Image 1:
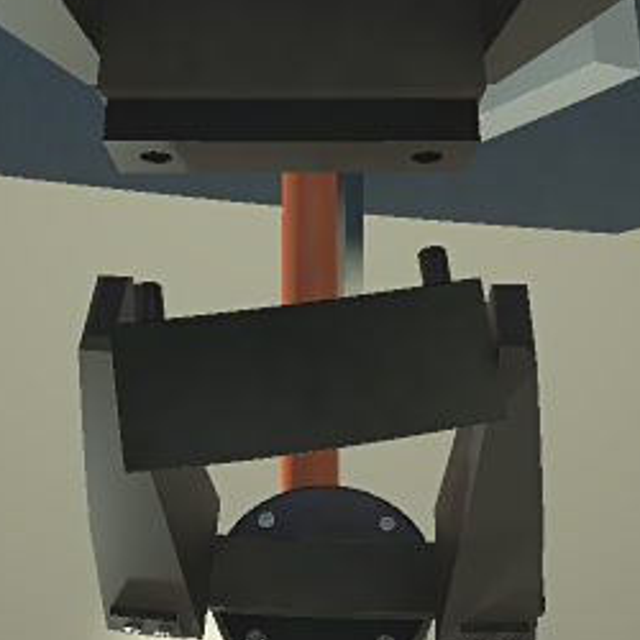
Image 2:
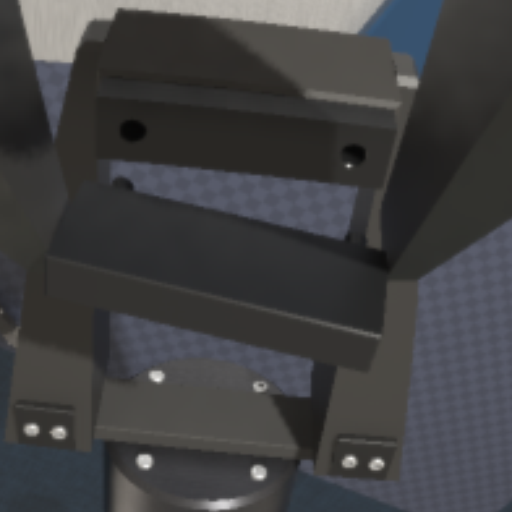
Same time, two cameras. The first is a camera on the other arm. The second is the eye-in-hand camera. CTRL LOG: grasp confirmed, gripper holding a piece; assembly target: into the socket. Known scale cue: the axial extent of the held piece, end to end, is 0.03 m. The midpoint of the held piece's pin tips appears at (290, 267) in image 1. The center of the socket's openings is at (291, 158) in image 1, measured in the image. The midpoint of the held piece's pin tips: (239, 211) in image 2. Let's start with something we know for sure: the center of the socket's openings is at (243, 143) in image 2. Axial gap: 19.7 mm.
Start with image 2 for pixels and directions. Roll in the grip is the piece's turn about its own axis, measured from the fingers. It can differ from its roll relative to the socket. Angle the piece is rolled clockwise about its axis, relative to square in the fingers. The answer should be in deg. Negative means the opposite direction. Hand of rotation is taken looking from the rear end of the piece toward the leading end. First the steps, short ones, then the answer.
Across its leading end, its midline runs from (112, 182) to (367, 242)
Square in the fingers, that would run from (112, 195) to (370, 229)
So it's rolled about 7° clockwise
So: +7
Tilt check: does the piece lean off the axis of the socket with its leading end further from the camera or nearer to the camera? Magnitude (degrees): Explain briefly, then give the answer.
If it were straight, the piece would be seen about 39° from end-on
It's seen about 38° from end-on
Its rear end leans 39 - 38 = 1° nearer to the camera, so its leading end points further from the camera
So: 1° further
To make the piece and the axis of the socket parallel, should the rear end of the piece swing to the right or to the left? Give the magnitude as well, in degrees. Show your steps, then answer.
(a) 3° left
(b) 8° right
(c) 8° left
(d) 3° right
Leading end at (239, 211)
20 mm back along its center line: (218, 278)
If it were straight, that would be at (234, 281)
The difference has a component of 15.6 px to the left
At about 5.64 px/mm, that's 15.6 / 5.64 = 2.8 mm
Its rear end leans asin(2.8 / 20) = 8° that way, so its leading end points to the right
So: b
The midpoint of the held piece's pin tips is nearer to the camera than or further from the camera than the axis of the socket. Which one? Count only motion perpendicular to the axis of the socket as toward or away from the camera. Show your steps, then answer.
Image 2: leading end at (239, 211), socket at (243, 143)
Image 1: leading end at (290, 267), socket at (291, 158)
Let g be the gap along the axis, d the offset away from image 2's camera, and s the offset to the right in image 2
s ≈ 0.0 mm
In image 2 it looks 13.3 mm out along the axis: 0.56 g + 0.83 d = 13.3
In image 1 it looks 17.6 mm out along the axis: 0.94 g - 0.34 d + 0.02 s = 17.6
Solving: g = 19.7 mm, d = 2.7 mm
So: Further
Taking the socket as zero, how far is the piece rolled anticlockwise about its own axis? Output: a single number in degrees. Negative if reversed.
-3
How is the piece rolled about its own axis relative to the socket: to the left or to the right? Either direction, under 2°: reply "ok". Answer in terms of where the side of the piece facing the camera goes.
Right
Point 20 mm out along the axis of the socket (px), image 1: (291, 272)
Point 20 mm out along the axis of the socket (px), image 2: (239, 201)
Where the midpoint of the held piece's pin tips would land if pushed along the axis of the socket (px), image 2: (242, 153)
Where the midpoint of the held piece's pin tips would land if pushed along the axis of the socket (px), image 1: (290, 152)
